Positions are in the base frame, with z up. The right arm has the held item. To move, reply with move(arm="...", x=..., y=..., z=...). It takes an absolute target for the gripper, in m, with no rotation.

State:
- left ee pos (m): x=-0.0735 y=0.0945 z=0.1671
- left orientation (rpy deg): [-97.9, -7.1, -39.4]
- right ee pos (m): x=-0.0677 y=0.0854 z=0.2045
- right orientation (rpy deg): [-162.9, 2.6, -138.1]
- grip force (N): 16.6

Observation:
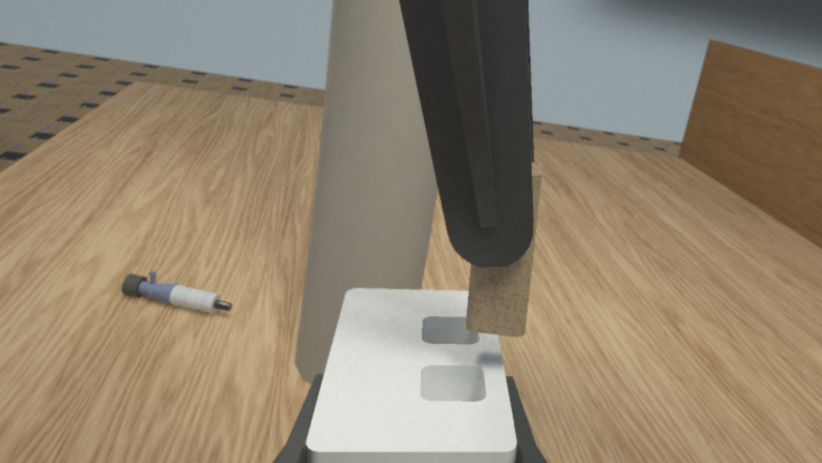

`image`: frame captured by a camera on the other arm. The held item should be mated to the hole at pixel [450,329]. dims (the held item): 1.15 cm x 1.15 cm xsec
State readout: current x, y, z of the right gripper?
x=-0.0677 y=0.0854 z=0.2045

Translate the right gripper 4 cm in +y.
move(arm="right", x=-0.0677, y=0.1254, z=0.2045)
